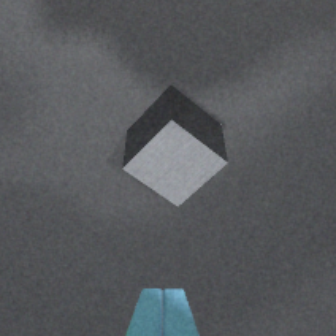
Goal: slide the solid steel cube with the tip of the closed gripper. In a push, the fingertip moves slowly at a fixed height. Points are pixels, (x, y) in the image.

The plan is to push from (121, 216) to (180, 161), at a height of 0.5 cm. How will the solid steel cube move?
It slides, and turns counterclockwise by about 30° (seen from above).
